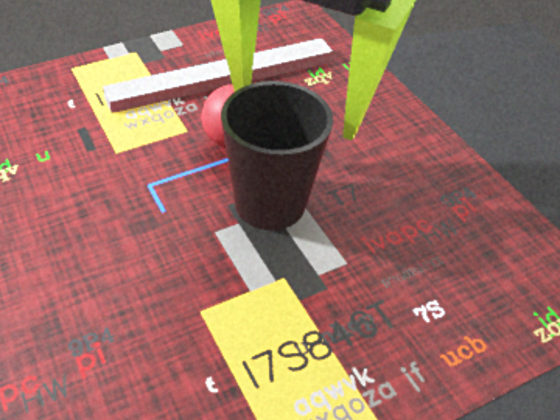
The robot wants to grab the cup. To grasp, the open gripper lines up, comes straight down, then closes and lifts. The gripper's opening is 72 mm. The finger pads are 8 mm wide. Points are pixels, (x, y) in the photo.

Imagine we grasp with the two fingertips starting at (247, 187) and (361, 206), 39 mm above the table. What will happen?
A finger hits the cup on the way in.
